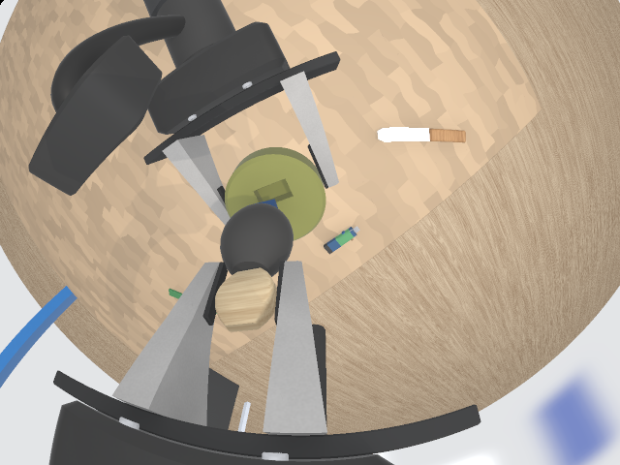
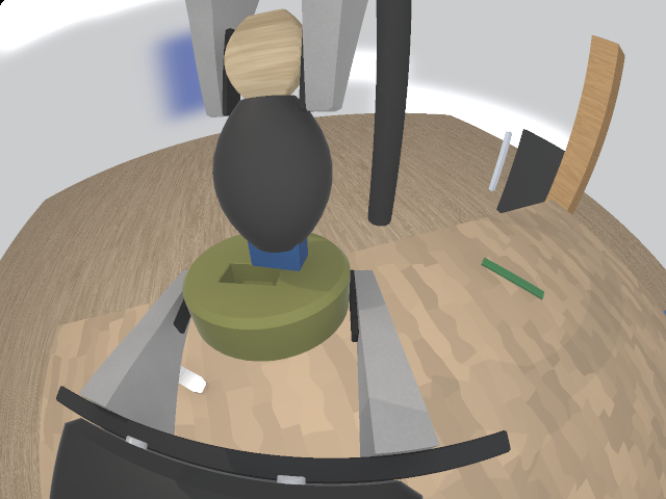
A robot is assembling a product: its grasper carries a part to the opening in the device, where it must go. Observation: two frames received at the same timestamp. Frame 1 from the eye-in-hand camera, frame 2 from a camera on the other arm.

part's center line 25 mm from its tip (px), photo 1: [257, 234]
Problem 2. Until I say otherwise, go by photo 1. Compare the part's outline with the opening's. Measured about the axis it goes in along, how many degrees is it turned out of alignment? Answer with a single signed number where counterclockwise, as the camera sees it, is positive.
-8 degrees
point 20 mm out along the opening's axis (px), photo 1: [269, 212]
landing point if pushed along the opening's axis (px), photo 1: [263, 207]
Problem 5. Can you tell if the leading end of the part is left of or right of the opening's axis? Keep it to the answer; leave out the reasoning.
left
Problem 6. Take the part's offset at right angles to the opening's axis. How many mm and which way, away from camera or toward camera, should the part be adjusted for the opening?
9.9 mm toward the camera.
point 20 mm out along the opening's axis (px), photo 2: [240, 216]
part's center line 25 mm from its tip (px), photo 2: [272, 189]
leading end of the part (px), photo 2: [280, 261]
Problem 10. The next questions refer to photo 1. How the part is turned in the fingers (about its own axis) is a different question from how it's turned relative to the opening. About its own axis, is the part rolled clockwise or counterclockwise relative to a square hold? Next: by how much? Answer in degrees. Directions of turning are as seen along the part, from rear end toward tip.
counterclockwise, 11°
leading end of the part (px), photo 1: [263, 208]
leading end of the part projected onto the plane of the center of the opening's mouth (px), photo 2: [280, 264]
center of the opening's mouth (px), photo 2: [250, 272]
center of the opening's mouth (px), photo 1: [273, 194]
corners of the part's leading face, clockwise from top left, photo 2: [263, 253], [306, 257], [299, 271], [253, 265]
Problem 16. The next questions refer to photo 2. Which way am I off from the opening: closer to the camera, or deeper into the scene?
Deeper into the scene.
